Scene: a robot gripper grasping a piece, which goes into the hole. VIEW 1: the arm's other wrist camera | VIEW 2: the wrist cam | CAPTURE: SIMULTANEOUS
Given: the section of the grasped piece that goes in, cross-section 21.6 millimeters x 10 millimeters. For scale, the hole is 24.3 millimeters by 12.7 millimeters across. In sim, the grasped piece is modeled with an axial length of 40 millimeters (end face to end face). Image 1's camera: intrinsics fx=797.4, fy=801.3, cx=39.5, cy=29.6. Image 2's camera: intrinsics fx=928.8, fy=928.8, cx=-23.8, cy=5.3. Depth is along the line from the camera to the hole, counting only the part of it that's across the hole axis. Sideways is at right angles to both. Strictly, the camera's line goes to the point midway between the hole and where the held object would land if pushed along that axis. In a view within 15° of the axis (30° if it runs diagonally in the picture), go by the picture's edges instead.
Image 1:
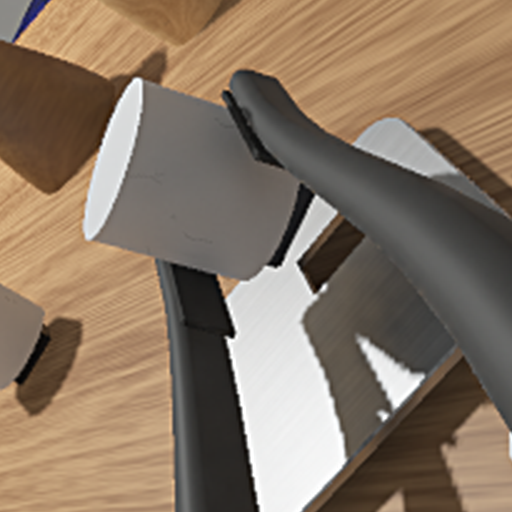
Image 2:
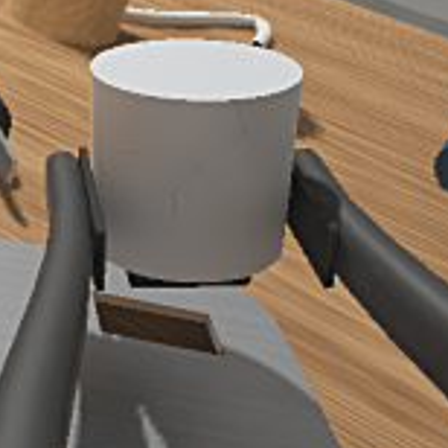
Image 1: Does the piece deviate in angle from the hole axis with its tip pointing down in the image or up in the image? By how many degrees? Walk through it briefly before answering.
Tip at [294, 213]
30 mm back along its center line: [159, 172]
If it were straight, that would be at [176, 141]
The difference has a component of 36.5 px down in the image
At about 4.92 px/mm, that's 36.5 / 4.92 = 7.4 mm
Its tail end leans asin(7.4 / 30) = 14° that way, so its tip points up in the image
So: up, 14 degrees

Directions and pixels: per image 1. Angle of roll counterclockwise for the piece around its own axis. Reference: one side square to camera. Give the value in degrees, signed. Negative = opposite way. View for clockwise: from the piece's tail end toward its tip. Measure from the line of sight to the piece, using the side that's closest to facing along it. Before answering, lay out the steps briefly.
Across its tip, its midline runs from [274, 253] to [314, 171]
Square to the camera, that would run from [282, 262] to [305, 165]
So it's rolled about 25° clockwise
So: -25

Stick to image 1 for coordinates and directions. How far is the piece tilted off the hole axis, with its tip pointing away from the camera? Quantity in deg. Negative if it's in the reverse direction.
-4

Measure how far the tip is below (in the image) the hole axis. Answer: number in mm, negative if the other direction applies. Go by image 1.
0.7

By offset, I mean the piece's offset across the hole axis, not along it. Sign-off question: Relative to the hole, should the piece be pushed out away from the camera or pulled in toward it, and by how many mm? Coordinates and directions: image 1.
Out away from the camera, 3.1 mm

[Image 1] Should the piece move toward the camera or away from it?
away

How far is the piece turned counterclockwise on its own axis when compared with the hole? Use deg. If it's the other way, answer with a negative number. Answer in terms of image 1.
-1

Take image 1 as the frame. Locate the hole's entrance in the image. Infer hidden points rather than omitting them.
[339, 237]

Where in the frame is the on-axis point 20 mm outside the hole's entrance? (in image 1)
[265, 191]

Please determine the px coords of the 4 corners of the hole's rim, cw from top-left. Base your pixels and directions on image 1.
[364, 180], [388, 209], [314, 296], [295, 262]

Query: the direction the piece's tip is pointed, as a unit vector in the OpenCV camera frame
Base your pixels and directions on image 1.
[0.95, 0.29, 0.09]

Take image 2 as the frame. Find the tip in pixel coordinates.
[183, 271]

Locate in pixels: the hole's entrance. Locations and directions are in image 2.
[157, 322]

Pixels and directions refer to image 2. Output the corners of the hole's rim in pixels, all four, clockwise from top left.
[91, 290], [209, 314], [226, 357], [100, 332]

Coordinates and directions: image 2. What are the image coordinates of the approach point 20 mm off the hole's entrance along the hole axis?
[189, 233]

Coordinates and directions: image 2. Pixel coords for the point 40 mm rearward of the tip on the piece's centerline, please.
[195, 68]

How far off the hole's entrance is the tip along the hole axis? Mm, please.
13.8 mm

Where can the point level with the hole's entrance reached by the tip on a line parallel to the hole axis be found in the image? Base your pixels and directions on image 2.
[161, 333]

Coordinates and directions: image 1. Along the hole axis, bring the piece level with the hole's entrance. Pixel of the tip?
[345, 244]

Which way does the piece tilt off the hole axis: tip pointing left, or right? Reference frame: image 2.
right

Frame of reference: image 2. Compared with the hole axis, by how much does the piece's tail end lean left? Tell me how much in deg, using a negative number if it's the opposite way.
14
